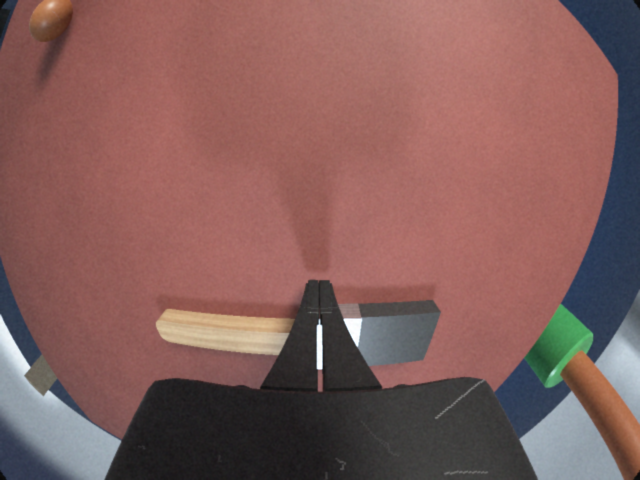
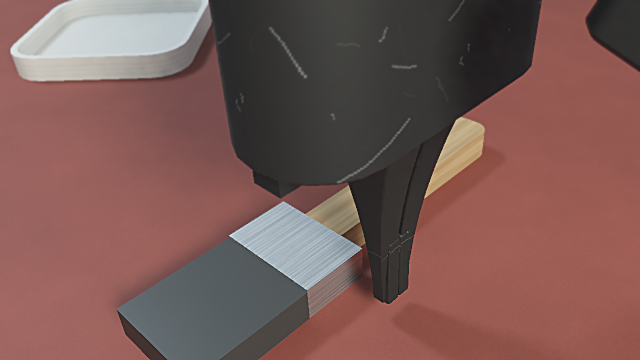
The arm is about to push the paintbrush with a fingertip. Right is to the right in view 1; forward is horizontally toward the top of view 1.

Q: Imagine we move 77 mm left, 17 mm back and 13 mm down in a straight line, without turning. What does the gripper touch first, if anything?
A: The table
